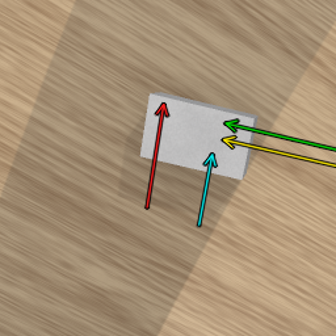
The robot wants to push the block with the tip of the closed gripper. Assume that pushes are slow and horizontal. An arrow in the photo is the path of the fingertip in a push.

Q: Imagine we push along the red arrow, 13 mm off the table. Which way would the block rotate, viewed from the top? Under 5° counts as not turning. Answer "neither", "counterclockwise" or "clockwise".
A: clockwise
